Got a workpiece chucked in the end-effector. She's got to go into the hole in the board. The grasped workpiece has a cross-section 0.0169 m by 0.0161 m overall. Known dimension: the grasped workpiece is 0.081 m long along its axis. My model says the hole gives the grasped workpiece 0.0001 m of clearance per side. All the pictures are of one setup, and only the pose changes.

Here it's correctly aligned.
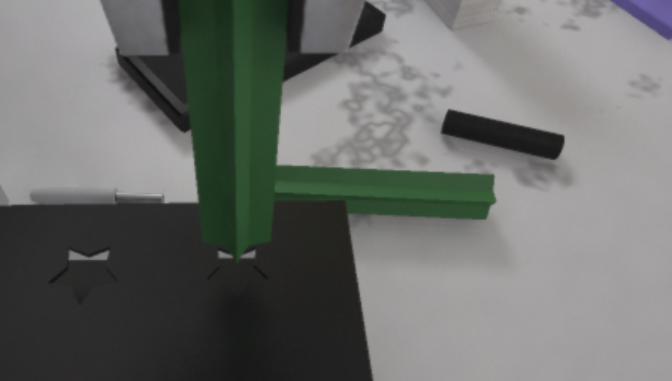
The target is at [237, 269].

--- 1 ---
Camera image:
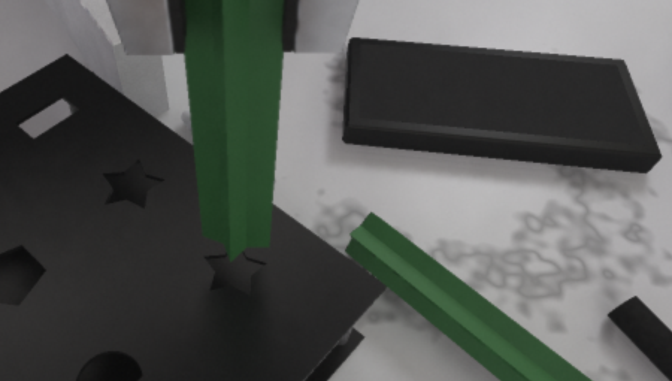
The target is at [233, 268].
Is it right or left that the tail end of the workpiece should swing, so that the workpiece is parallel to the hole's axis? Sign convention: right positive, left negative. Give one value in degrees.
0
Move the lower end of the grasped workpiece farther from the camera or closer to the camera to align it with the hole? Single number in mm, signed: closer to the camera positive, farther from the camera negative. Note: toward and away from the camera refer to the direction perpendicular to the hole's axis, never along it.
2.5
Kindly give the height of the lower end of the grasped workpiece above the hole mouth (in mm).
13.2 mm

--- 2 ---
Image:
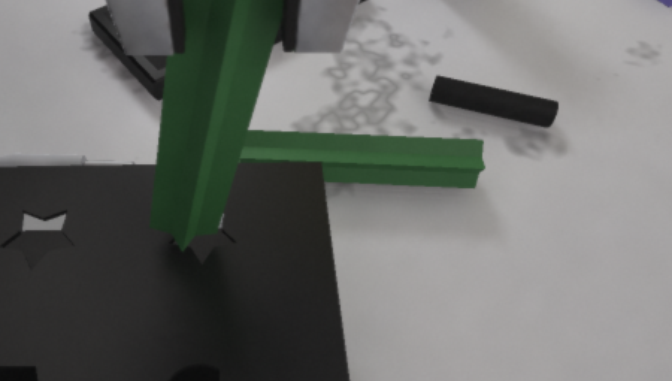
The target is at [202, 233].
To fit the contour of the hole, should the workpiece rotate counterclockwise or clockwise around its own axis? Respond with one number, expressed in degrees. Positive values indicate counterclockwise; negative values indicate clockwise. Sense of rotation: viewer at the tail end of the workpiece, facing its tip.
0
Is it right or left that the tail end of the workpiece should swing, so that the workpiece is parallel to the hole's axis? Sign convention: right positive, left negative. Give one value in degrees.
-10
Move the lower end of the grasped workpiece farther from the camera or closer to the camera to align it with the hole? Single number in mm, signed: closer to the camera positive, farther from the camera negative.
1.4
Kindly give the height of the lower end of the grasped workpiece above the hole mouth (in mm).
4.1 mm

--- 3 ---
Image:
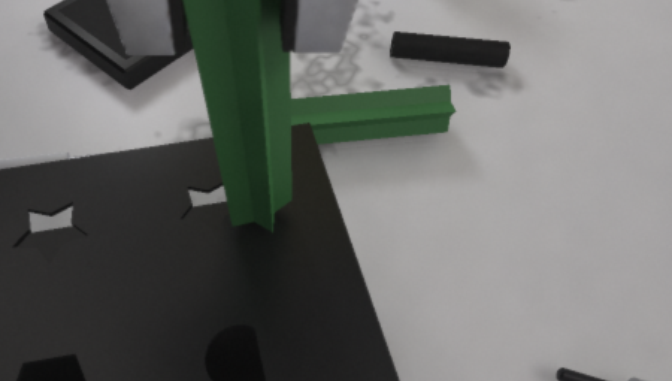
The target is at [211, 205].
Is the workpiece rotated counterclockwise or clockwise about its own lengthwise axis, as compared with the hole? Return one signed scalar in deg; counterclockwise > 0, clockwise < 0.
14
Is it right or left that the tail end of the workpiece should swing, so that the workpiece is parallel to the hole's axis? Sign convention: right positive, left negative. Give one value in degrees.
4
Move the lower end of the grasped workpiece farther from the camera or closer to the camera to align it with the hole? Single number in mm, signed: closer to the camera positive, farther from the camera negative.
-2.5
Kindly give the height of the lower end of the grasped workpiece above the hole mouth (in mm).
2.3 mm

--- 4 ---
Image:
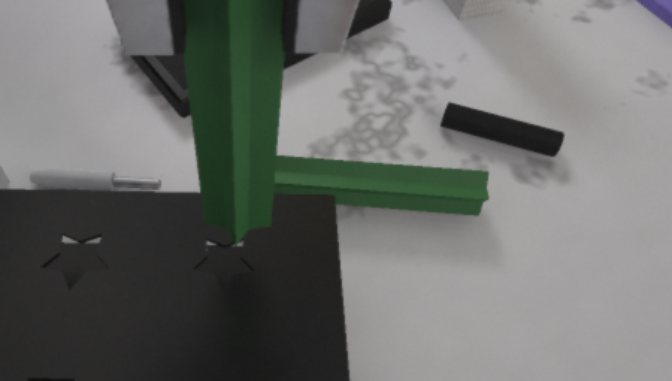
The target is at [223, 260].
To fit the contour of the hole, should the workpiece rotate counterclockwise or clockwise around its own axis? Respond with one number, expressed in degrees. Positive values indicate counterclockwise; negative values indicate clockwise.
2
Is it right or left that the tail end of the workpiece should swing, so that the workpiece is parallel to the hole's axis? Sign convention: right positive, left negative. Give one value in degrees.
0
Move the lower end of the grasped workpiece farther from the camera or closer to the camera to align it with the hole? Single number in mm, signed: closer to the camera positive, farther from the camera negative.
2.0
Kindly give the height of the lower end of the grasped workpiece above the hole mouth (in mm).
19.9 mm

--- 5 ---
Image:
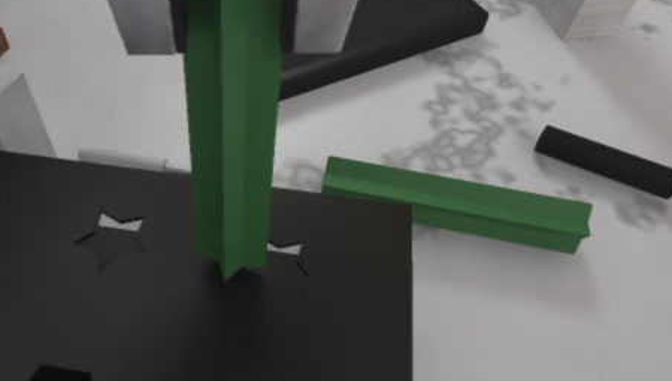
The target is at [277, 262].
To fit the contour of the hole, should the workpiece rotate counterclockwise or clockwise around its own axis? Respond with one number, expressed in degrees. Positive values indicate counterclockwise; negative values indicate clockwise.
3
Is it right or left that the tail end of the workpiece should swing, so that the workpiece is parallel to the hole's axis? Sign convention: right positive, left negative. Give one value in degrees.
-1
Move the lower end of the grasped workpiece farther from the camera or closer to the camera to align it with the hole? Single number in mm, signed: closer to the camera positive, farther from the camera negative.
0.6
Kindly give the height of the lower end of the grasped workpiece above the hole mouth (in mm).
2.9 mm

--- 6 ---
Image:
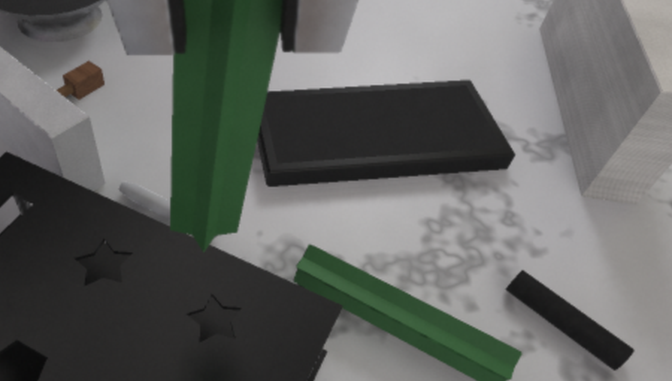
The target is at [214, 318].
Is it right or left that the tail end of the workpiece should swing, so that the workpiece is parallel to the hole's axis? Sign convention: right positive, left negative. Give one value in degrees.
-5
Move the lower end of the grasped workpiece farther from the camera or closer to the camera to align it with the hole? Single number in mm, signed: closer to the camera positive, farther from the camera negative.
4.4
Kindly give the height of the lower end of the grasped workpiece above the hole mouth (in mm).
42.3 mm

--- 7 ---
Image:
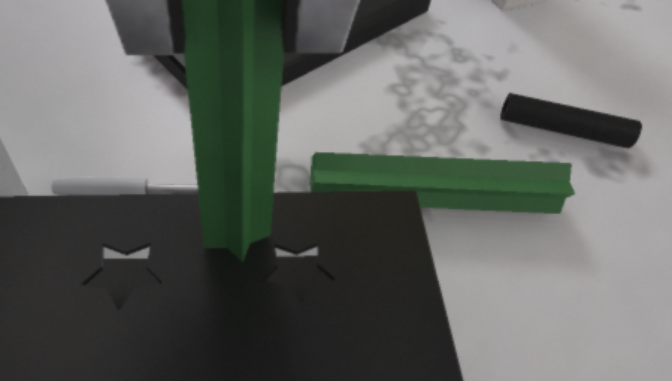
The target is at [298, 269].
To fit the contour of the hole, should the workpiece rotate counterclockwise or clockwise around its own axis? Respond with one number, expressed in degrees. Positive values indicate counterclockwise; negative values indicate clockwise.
-12
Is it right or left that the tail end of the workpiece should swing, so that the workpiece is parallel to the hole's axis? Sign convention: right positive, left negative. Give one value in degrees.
0
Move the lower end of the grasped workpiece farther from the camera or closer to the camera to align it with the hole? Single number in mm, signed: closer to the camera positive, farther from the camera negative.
9.1
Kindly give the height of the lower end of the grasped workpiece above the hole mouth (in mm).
0.1 mm
